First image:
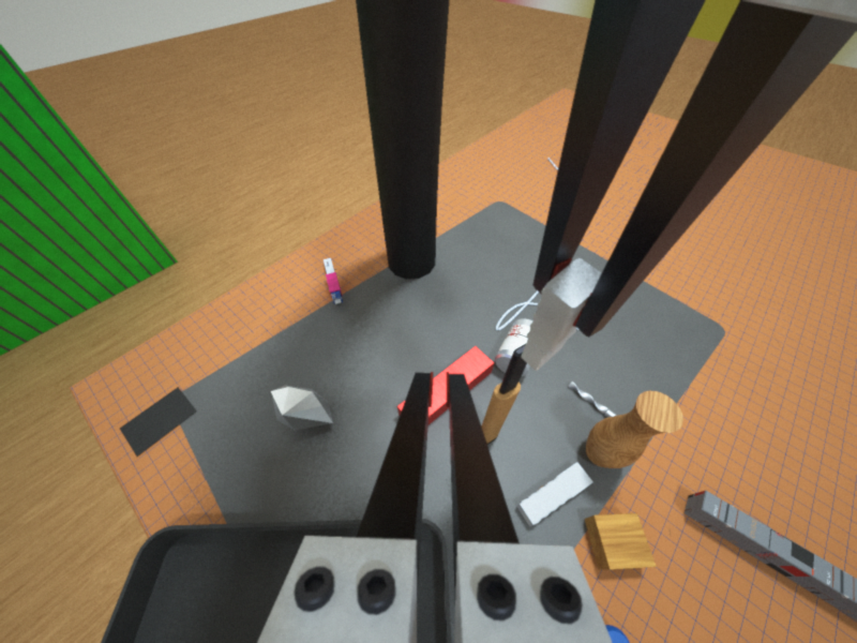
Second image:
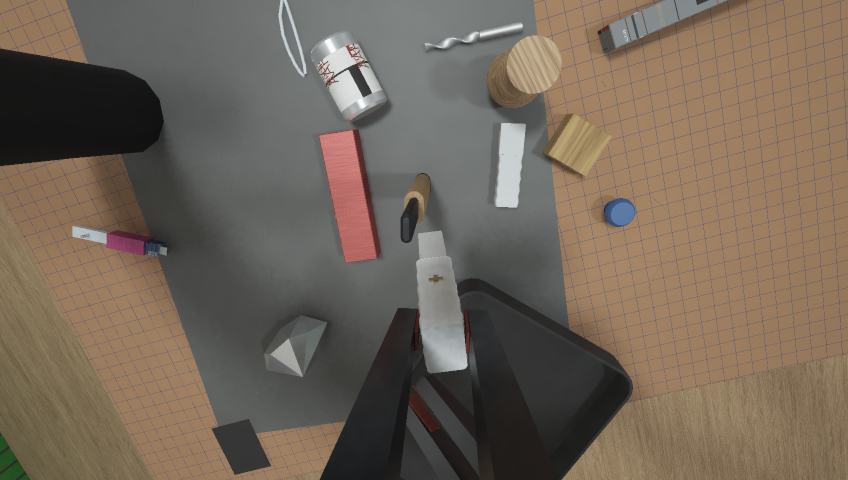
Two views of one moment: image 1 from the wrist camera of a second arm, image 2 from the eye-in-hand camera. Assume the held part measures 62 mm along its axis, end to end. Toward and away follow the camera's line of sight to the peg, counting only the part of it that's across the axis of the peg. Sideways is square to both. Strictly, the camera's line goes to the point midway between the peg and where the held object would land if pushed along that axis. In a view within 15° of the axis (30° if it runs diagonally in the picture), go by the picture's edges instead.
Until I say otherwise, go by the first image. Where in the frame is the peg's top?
(524, 348)
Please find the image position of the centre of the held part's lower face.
(541, 352)
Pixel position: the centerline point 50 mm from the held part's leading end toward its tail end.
(567, 300)
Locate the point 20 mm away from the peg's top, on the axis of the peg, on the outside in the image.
(533, 326)
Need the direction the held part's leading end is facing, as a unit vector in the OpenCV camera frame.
[0.11, 0.45, 0.89]
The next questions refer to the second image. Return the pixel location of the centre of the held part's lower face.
(432, 251)
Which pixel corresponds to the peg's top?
(406, 229)
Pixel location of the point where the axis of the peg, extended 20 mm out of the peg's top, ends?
(401, 240)
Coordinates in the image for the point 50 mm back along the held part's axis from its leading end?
(441, 324)
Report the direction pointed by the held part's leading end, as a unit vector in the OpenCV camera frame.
[-0.05, -0.43, 0.90]
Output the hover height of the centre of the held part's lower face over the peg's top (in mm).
17 mm
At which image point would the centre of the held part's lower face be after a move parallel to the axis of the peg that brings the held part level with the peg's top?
(433, 240)
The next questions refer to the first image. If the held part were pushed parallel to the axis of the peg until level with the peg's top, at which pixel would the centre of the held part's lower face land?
(532, 369)
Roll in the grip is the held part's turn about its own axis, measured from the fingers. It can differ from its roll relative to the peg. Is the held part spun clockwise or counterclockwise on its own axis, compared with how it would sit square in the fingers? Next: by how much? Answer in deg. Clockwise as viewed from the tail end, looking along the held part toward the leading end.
counterclockwise, 7 degrees
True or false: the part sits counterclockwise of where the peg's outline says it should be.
True.
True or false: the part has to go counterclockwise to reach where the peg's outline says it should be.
False.
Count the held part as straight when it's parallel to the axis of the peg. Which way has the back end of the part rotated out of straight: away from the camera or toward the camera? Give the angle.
Toward the camera, 12°
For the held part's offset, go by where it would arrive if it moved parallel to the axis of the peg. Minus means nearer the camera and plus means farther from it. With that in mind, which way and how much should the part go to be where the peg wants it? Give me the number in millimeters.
+10 mm
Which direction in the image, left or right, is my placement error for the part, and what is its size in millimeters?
Right, 8 mm
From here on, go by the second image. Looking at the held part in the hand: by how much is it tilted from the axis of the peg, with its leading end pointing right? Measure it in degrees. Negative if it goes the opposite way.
-5
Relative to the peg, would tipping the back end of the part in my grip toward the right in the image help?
No
